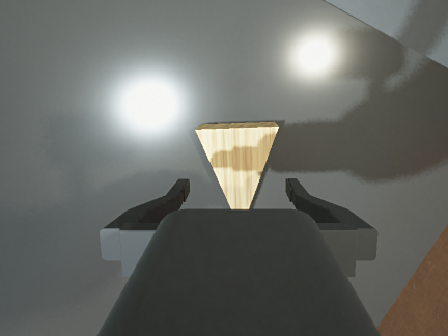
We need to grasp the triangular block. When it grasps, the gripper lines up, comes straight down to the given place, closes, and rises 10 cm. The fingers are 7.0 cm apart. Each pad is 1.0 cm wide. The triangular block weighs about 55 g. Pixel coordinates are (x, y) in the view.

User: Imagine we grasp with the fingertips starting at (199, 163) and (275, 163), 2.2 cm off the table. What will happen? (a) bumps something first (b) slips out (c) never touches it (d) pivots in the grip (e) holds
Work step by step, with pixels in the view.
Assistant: Way in: clear.
The fingers overlap it by 0.3 cm from their tips.
Width at the pads: 5.2 cm
Once gripped, the pads press on it about 20° from head-on.
Weight: about 55 g
Center of mass: (238, 159), 0.2 cm horizontally from the middle of where it's gripped
The pads can hold that.
Answer: e
